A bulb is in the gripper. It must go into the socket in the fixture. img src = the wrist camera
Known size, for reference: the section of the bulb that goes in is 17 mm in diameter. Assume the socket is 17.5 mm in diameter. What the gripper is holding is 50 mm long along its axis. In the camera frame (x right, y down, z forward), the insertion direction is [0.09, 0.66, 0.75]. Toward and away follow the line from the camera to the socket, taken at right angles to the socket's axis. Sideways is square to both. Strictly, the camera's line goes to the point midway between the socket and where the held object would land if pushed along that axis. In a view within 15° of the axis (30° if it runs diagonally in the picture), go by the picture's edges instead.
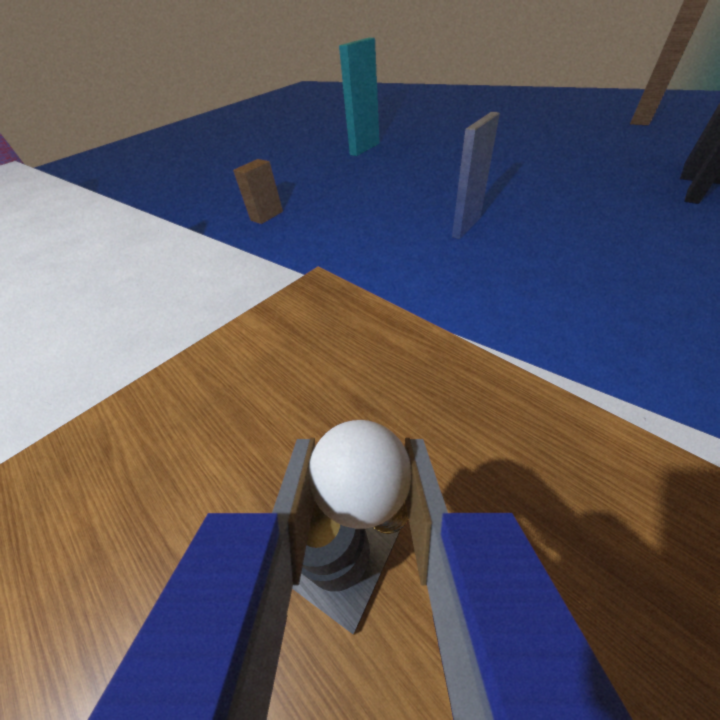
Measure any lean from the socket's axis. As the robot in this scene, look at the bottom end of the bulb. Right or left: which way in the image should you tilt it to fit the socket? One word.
left

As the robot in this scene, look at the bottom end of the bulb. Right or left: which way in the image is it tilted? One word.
right
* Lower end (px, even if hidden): (388, 509)
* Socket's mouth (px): (318, 522)
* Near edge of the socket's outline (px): (324, 545)
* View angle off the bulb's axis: 21 degrees
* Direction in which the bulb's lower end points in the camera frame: [0.30, 0.63, 0.72]
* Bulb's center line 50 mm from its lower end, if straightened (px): (383, 446)
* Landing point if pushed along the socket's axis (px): (389, 517)
